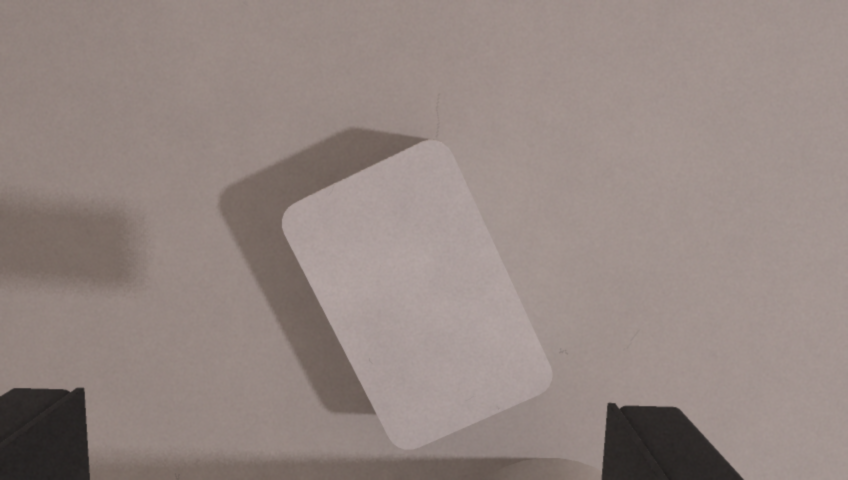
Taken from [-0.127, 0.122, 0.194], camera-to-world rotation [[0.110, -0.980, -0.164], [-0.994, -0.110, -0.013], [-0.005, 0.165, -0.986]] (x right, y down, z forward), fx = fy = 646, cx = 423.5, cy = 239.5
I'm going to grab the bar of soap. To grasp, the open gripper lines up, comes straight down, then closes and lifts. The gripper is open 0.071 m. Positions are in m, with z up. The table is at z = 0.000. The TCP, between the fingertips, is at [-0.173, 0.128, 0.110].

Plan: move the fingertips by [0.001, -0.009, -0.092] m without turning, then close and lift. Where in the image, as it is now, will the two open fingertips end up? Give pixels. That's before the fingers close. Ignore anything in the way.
[291, 292] and [545, 299]

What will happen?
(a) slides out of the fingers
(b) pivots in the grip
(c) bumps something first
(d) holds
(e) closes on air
d

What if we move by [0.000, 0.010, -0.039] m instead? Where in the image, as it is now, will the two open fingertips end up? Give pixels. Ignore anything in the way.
[143, 353] and [500, 363]

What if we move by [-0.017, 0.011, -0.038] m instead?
[132, 432] and [485, 443]

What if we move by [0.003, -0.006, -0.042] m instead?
[228, 344] and [579, 354]
